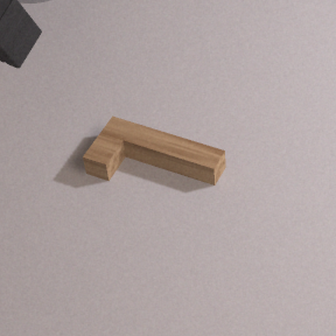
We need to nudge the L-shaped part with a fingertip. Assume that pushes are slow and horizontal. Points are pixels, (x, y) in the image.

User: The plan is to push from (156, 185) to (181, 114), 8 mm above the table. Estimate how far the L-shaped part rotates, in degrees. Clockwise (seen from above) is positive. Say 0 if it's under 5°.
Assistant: -62
